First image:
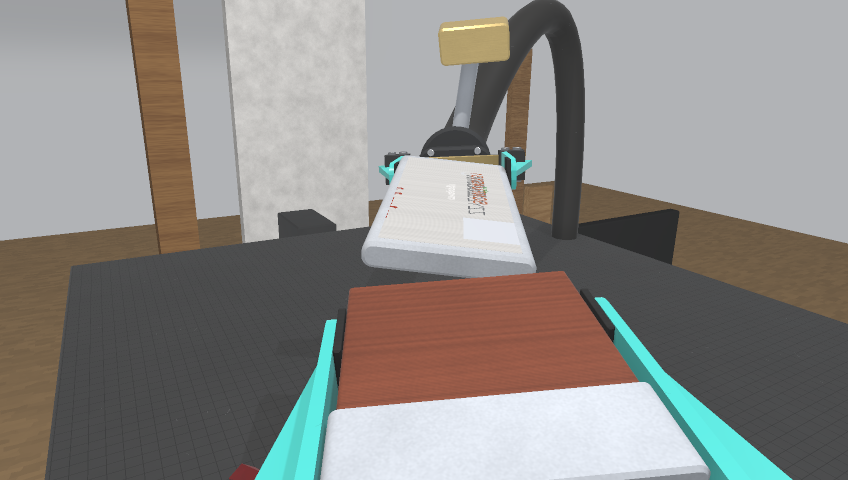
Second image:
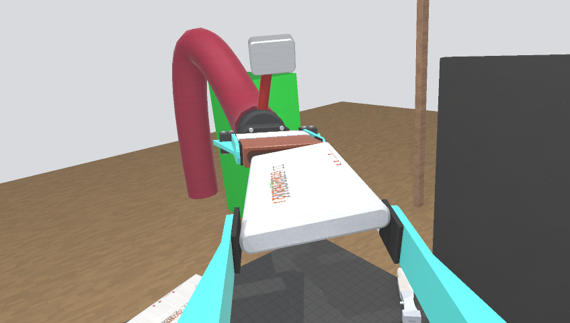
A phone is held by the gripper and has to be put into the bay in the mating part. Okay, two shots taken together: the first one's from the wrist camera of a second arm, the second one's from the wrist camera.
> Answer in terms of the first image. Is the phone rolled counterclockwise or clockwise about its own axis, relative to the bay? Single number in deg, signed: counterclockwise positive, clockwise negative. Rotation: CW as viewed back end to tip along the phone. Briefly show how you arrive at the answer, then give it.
Across its tip, its midline runs from x=365, y=254 to x=531, y=273
Matched to the bay, that would run from x=365, y=266 to x=532, y=262
So it's rolled about 9° counterclockwise
Answer: 9
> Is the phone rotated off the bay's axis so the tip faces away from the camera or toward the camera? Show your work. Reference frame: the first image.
Tip at x=448, y=264
50 mm back along its center line: x=450, y=217
If it were straight, that would be at x=435, y=213
The difference has a component of 7.3 px away from the camera
At about 2.16 px/mm, that's 7.3 / 2.16 = 3.4 mm
Its back end leans asin(3.4 / 50) = 4° that way, so its tip points toward the camera
Answer: Toward
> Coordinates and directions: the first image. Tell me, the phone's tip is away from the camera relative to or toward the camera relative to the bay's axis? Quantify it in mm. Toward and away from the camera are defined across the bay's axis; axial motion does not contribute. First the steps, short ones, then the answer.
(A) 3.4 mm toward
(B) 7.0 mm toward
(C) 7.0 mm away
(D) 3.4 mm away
The first image: tip at x=448, y=264, bay at x=458, y=301
The second image: tip at x=291, y=155, bay at x=285, y=155
Let g be the gap along the axis, d the offset away from the first image's camera, and s the offset to the right in the first image
s ≈ -0.3 mm
In the first image it looks 13.3 mm out along the axis: 0.51 g - 0.86 d = 13.3
In the second image it looks 3.3 mm out along the axis: 0.24 g + 0.55 d - 0.8 s = 3.3
Solving: g = 20.4 mm, d = -3.4 mm
Answer: A
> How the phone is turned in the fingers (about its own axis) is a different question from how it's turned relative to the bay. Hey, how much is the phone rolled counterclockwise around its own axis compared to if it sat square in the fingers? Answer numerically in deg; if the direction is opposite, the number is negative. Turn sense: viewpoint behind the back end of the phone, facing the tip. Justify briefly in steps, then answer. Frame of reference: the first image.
Across its tip, its midline runs from x=365, y=254 to x=531, y=273
Square in the fingers, that would run from x=365, y=266 to x=532, y=262
So it's rolled about 9° counterclockwise
Answer: 9
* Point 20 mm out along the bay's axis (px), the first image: x=451, y=272
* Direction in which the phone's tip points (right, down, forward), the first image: [-0.06, 0.36, -0.93]
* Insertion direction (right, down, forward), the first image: [0.07, 0.40, -0.92]
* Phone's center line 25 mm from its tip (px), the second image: x=293, y=162
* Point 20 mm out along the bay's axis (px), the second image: x=290, y=159
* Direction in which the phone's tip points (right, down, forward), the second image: [-0.05, -0.23, 0.97]
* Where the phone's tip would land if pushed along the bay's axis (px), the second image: x=286, y=150
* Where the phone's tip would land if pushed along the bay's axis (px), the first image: x=455, y=292
